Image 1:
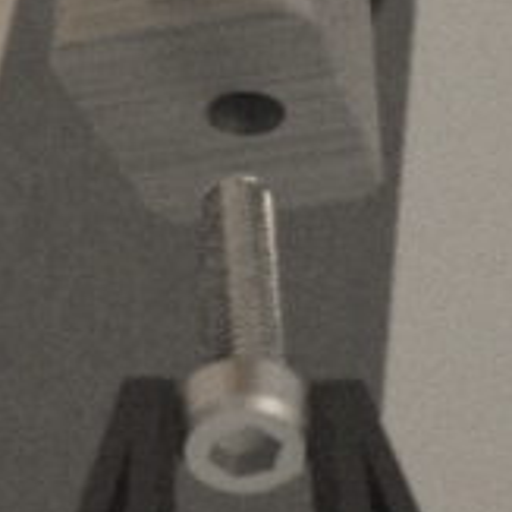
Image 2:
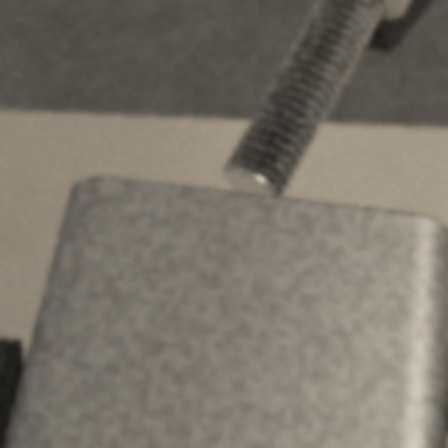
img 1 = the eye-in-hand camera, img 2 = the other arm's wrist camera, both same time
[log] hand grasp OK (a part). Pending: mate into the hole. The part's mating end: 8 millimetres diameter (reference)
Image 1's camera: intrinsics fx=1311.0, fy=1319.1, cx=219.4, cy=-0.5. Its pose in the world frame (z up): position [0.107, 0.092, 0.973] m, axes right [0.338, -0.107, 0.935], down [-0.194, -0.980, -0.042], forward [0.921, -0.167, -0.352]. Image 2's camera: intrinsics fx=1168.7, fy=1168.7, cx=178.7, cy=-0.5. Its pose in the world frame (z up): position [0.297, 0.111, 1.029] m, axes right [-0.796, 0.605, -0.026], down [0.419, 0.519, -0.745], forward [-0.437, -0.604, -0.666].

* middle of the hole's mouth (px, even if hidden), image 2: [280, 248]
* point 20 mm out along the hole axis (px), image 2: [300, 97]

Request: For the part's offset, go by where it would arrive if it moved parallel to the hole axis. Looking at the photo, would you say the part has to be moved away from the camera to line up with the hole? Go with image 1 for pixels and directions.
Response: No

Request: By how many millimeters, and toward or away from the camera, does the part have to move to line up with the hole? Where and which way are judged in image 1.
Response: 5 mm toward the camera.
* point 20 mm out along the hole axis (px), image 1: [245, 274]
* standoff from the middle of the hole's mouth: 8 mm
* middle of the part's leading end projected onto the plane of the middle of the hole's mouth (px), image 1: [236, 138]

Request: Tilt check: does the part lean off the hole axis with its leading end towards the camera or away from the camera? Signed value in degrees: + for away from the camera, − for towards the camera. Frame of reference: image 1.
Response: 21
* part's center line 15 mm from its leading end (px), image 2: [307, 85]

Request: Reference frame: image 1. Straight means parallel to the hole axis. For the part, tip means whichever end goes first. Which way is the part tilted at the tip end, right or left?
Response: Left

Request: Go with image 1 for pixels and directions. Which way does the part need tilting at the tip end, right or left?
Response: Right
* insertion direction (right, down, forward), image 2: [-0.17, 0.78, -0.60]
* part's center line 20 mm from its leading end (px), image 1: [240, 327]
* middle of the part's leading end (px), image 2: [250, 188]
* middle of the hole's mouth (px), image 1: [245, 114]
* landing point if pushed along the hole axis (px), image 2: [240, 252]
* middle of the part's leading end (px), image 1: [236, 200]

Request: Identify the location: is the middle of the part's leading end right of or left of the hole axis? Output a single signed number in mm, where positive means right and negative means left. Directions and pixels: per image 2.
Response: -4

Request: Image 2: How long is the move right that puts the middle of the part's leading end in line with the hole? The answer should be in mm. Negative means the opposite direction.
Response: 4
